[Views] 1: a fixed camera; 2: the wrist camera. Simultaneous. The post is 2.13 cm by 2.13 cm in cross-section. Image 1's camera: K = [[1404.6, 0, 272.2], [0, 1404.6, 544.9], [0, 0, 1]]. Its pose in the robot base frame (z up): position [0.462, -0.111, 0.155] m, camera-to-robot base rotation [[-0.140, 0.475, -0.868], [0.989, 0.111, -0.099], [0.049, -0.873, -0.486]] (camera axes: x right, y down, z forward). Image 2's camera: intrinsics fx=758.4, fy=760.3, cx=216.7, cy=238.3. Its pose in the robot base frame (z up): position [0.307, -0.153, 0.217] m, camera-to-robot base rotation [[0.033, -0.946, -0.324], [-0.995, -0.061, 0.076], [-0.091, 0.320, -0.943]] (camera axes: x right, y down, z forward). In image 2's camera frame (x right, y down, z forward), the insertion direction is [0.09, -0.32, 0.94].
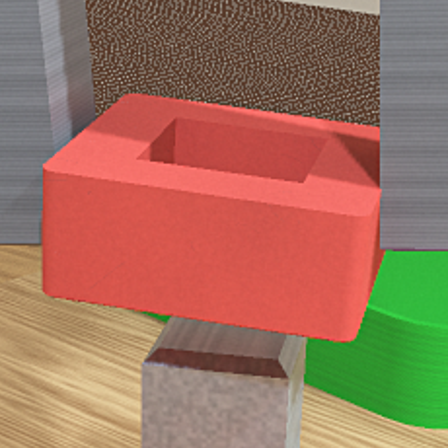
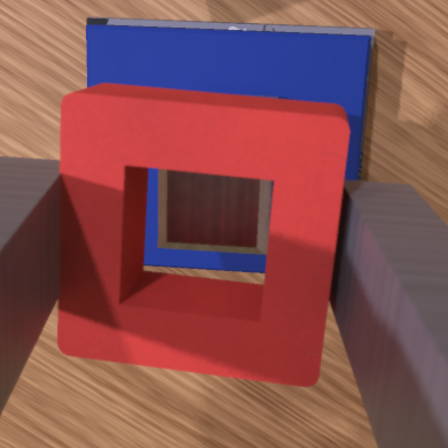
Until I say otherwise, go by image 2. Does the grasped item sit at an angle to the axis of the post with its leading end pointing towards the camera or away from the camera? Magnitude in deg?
1° away
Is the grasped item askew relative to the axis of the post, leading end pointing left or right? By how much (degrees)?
3° right
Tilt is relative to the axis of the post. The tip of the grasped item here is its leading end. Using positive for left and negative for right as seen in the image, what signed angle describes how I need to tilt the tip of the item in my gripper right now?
3°
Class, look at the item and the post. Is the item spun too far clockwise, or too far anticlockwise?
clockwise
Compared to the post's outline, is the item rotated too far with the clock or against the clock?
with
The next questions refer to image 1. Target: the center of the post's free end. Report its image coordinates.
(228, 332)
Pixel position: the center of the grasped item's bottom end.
(227, 266)
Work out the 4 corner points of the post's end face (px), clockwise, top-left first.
(182, 307), (293, 318), (277, 359), (158, 347)
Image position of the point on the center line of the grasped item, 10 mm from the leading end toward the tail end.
(232, 198)
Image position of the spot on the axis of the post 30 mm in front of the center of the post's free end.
(235, 125)
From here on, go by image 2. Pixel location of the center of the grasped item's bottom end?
(209, 216)
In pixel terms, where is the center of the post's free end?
(212, 201)
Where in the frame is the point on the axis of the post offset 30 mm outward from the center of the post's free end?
(193, 256)
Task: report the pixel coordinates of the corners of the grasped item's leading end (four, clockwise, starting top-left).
(94, 81), (348, 104), (318, 344), (88, 315)
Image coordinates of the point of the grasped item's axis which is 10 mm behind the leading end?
(200, 232)
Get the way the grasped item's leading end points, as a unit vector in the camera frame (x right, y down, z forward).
[0.14, -0.28, 0.95]
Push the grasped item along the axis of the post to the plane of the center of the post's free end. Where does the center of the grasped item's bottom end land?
(215, 200)
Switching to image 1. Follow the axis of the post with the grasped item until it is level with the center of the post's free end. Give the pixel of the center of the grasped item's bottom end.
(225, 332)
